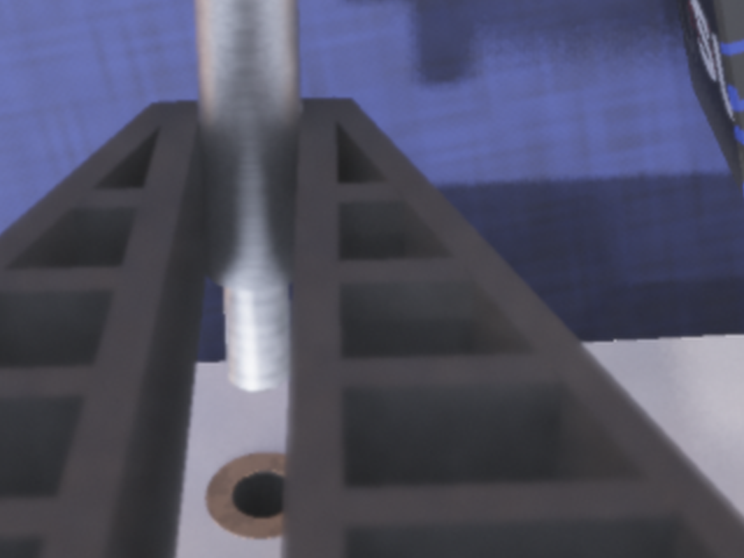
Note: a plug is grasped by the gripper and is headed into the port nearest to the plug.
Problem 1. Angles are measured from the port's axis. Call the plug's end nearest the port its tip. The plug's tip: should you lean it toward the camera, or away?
away
